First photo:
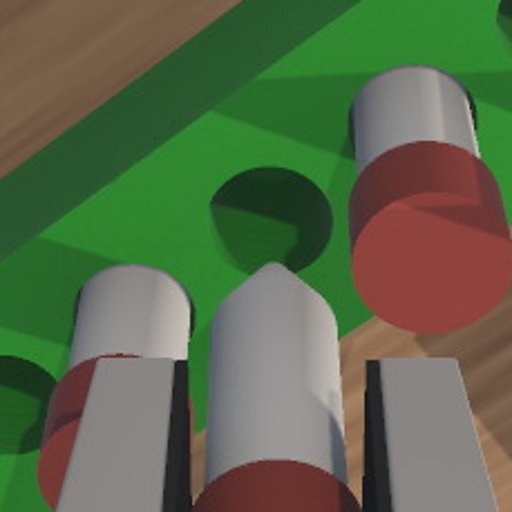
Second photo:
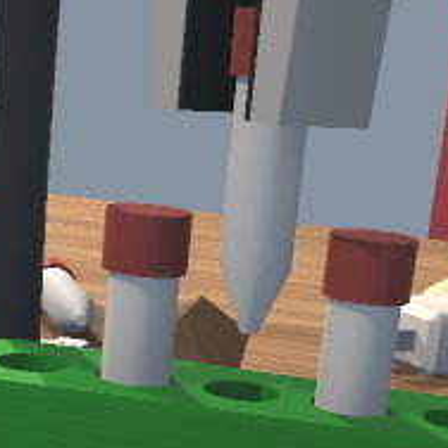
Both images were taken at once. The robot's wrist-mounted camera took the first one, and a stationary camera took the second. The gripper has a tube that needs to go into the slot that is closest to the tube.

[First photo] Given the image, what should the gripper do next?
It's lined up and straight, so push it straight in.
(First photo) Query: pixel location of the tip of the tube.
[273, 275]
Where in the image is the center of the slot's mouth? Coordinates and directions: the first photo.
[269, 222]
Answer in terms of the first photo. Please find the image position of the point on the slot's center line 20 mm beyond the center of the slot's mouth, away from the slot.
[268, 314]
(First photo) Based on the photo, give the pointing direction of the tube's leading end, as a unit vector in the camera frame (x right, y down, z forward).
[-0.01, -0.47, 0.88]
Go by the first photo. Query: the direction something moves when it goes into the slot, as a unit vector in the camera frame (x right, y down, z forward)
[0.00, -0.47, 0.88]
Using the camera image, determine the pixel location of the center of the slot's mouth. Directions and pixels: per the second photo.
[241, 390]
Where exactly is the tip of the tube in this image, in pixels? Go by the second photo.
[248, 332]
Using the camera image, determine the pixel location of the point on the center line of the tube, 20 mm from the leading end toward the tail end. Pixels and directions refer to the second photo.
[259, 222]
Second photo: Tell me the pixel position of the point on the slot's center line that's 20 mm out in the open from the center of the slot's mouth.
[253, 284]
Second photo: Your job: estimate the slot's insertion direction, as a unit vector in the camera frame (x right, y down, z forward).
[-0.09, 0.93, 0.34]
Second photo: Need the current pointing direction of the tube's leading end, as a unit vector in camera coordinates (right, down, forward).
[-0.08, 0.94, 0.34]
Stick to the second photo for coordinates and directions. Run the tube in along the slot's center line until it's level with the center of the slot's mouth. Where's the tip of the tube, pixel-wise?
[241, 390]
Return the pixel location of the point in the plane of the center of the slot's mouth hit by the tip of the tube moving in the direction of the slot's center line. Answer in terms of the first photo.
[273, 226]
